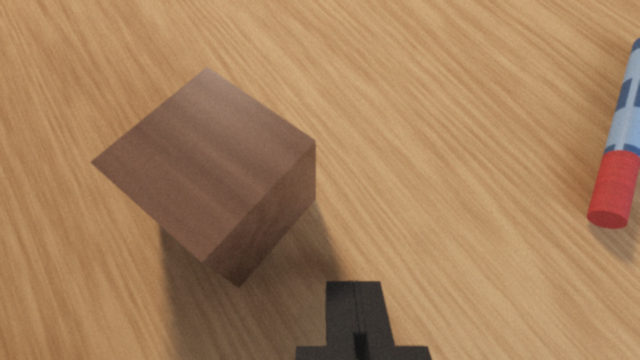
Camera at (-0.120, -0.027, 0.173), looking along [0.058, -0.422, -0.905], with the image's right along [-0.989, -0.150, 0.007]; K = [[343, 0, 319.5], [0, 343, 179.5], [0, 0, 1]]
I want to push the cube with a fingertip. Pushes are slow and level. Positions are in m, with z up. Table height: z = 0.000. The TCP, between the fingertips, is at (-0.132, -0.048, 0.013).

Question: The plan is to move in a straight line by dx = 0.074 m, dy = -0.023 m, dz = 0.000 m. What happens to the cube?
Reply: It slides, and turns clockwise by about 45° (seen from above).
